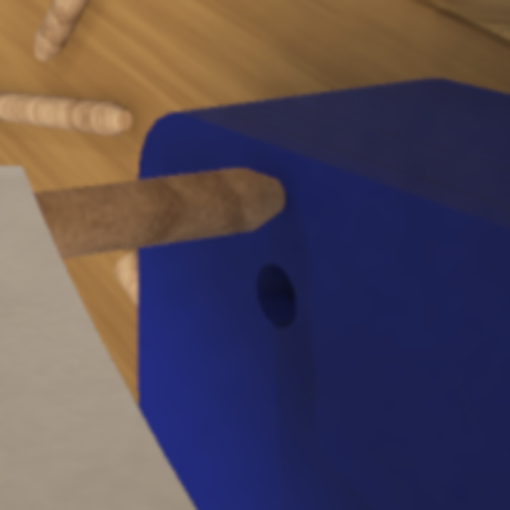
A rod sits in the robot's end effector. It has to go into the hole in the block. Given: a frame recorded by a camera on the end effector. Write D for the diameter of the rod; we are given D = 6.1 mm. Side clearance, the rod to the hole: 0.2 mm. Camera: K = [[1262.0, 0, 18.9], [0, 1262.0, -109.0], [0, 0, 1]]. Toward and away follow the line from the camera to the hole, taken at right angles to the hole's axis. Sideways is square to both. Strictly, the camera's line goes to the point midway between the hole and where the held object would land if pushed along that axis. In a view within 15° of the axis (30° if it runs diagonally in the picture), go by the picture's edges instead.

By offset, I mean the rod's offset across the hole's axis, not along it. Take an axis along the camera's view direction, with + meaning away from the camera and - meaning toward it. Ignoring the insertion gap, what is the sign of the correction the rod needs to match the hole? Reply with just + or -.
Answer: +
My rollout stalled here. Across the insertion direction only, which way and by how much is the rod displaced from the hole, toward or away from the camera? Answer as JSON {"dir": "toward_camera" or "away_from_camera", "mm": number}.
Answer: {"dir": "toward_camera", "mm": 5.7}
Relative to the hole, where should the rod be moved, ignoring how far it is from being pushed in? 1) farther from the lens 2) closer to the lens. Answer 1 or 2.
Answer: 1
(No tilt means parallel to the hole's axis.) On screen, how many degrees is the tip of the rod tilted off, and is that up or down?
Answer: 2°, down
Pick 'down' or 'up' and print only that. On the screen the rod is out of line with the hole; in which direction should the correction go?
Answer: down
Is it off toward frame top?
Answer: Yes
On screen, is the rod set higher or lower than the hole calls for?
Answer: higher
